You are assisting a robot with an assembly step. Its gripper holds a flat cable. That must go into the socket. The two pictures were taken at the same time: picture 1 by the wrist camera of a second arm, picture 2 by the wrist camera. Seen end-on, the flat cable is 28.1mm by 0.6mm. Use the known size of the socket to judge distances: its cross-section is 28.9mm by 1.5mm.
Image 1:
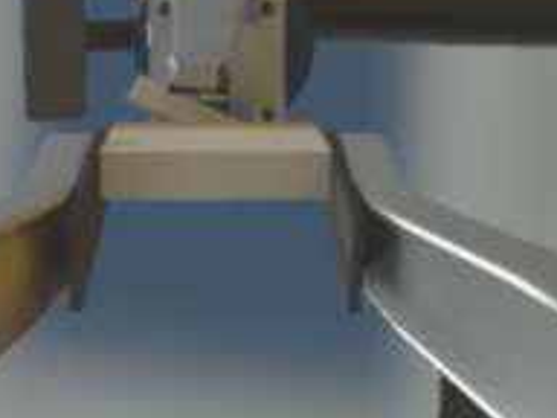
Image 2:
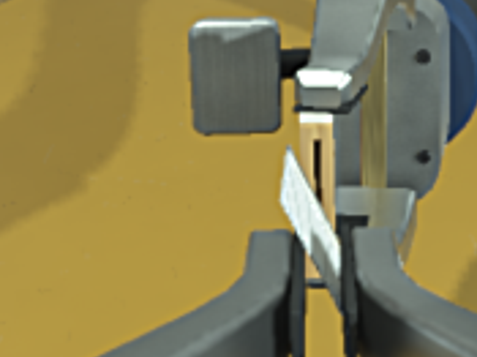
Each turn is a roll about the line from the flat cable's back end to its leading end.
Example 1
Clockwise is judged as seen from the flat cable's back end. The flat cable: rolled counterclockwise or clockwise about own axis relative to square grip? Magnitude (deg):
Counterclockwise, 25.2°
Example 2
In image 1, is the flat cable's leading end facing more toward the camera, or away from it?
Toward
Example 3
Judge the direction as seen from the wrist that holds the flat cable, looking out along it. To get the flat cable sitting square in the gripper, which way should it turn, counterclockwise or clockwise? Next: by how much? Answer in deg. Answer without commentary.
Clockwise, 25.2°
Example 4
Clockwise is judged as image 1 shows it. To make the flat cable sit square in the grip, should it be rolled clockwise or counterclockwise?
Counterclockwise
